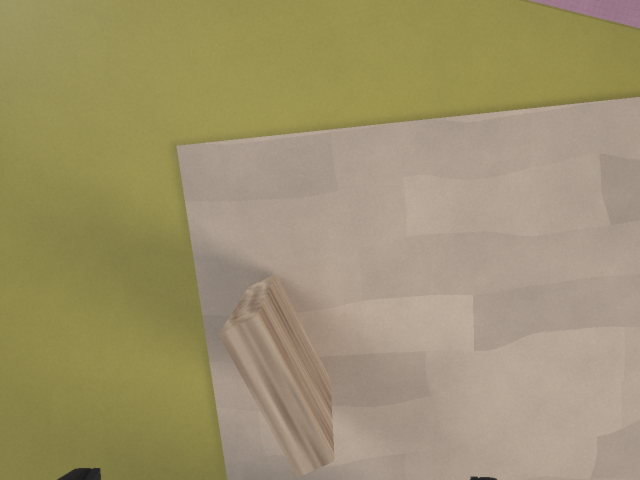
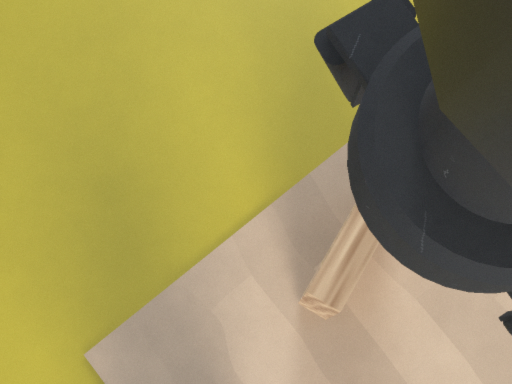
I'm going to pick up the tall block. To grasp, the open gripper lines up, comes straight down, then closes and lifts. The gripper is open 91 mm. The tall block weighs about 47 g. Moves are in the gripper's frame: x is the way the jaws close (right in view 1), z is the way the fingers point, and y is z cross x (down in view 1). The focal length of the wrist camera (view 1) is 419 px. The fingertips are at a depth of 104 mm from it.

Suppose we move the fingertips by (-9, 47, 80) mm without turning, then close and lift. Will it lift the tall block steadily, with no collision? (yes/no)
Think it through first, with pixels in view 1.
Open fingertips: (177, 442) and (378, 446)
Their height above the table: 48 mm
Way in: clear.
The fingers overlap it by 20 mm from their tips.
They only catch its edge, so the first finger pushes it aside.
Answer: no
